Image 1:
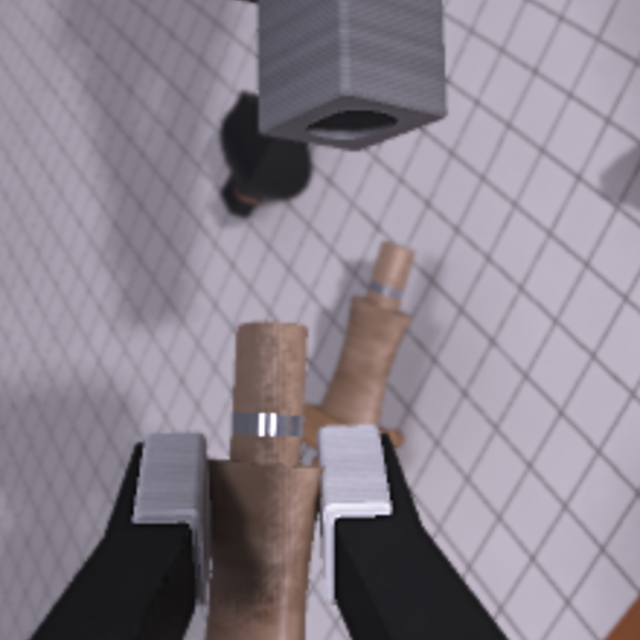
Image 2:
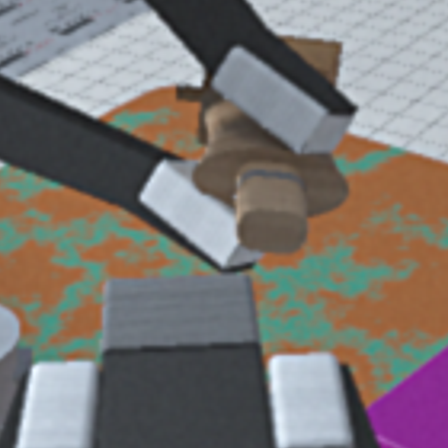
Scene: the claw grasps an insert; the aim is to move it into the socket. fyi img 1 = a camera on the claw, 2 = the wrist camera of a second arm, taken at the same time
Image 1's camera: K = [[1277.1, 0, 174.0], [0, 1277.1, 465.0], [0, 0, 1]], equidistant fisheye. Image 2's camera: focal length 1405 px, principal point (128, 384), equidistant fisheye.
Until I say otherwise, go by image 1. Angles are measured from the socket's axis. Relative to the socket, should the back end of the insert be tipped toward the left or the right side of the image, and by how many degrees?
Toward the right side, 3 degrees
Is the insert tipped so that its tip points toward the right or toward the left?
Its tip points toward the right.
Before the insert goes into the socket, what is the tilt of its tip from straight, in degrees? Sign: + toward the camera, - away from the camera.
+3°
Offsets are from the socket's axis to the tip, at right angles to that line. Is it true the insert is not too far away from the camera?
No
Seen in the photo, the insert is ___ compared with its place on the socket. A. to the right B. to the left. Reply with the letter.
B
